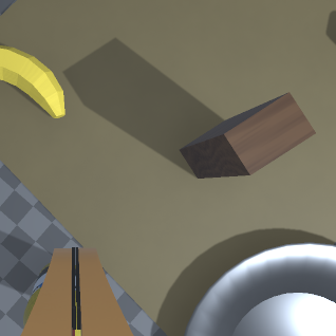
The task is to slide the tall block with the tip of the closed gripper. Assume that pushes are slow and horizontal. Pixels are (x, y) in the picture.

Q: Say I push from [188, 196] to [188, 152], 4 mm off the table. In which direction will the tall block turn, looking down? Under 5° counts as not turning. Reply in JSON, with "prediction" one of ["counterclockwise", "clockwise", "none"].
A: {"prediction": "clockwise"}
